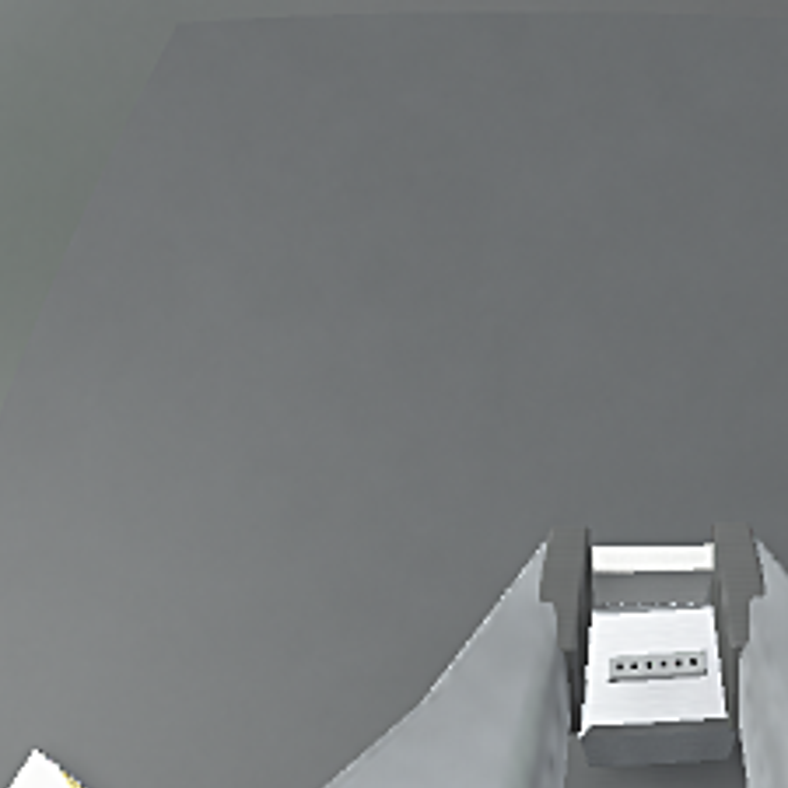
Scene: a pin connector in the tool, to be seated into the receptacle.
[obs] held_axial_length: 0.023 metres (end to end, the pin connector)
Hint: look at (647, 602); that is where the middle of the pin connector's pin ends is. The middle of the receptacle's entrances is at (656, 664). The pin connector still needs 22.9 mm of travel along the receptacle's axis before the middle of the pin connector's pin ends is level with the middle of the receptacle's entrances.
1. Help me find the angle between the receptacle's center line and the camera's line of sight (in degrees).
16°
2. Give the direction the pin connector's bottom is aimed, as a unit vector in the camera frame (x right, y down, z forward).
[0.00, 0.49, 0.87]
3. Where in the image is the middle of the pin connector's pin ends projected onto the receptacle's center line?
(657, 622)
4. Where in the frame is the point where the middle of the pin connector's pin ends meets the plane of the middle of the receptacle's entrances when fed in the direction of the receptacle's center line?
(647, 646)
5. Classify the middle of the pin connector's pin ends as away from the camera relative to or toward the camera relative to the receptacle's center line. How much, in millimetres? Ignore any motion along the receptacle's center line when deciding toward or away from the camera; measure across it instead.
Away, 3.2 mm
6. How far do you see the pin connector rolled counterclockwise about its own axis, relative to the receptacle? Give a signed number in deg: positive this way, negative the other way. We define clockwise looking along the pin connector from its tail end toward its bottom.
-3
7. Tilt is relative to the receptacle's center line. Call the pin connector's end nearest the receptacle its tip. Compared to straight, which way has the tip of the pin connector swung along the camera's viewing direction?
Away from the camera
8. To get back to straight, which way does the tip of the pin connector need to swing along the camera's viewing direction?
Toward the camera
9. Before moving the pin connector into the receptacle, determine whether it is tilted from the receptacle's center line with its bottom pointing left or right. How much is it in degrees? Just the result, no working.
Left, 2°
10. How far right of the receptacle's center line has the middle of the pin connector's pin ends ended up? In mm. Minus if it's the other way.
-1.6
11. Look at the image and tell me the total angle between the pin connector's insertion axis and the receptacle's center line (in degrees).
5°
